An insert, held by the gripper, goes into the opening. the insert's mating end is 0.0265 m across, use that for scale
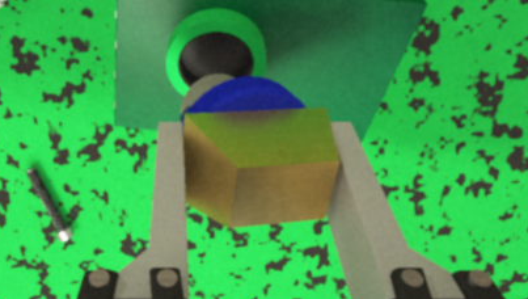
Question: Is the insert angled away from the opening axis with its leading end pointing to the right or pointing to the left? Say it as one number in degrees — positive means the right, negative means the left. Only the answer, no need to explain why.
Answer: -18
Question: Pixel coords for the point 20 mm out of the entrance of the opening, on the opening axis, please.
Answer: (215, 96)
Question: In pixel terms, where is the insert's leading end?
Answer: (213, 106)
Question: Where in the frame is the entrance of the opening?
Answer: (215, 65)
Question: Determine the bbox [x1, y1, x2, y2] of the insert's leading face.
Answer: [181, 74, 244, 135]
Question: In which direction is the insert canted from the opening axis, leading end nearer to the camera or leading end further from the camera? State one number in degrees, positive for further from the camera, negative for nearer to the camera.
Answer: 14
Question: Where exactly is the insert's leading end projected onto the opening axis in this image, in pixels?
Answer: (215, 92)
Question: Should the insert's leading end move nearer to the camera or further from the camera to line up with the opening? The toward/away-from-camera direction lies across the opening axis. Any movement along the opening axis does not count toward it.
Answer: Nearer
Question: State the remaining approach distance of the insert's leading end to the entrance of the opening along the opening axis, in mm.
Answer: 18 mm
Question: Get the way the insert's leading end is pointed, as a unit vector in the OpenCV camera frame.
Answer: [-0.23, -0.49, 0.84]
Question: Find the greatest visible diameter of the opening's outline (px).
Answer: 71 px
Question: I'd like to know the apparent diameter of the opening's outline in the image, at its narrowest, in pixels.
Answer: 60 px
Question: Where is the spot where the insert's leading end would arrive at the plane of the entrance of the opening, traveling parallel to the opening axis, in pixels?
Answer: (213, 78)
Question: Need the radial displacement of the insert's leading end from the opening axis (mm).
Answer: 6 mm
